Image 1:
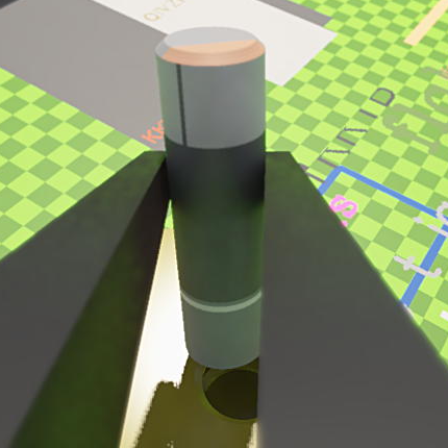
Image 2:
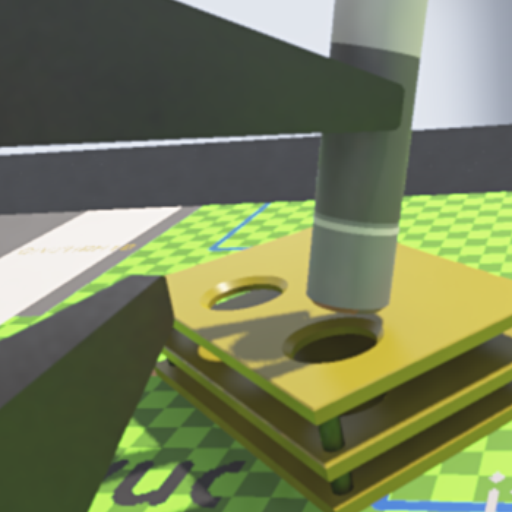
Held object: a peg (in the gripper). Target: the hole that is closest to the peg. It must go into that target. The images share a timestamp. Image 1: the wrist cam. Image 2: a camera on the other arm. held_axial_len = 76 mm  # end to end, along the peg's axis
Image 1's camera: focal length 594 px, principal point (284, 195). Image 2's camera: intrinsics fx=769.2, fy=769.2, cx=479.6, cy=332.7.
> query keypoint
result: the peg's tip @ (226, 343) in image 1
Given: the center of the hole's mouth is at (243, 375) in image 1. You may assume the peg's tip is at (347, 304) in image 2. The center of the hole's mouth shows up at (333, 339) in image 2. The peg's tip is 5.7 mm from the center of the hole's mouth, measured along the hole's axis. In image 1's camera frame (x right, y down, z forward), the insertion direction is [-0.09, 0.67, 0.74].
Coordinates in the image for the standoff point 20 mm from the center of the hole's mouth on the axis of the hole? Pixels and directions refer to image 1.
(247, 336)

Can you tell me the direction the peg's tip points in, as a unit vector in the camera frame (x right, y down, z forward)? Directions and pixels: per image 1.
[-0.01, 0.86, 0.51]

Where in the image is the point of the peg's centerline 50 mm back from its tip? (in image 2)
(371, 91)

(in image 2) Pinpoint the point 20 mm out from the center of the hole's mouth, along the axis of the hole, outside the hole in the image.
(318, 260)

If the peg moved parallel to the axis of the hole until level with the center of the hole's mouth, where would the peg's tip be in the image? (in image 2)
(351, 325)

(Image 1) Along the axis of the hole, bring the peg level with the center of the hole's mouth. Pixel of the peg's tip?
(225, 354)

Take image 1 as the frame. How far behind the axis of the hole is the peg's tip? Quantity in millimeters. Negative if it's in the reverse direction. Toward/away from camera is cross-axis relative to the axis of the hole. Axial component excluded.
5.6

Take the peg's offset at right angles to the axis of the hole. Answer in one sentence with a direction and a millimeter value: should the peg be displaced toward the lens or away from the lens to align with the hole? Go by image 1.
It should be displaced 5.6 mm toward the lens.

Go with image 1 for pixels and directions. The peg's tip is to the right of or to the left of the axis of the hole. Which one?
Left

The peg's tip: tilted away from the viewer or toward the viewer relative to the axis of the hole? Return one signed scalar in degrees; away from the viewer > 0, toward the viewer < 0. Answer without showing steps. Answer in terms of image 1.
-17

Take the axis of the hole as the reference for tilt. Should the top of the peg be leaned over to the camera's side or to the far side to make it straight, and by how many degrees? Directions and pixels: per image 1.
To the camera's side, 17 degrees.

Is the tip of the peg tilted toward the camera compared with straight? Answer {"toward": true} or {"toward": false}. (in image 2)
{"toward": true}

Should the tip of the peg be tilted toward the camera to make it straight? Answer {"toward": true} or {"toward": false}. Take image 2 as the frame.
{"toward": false}
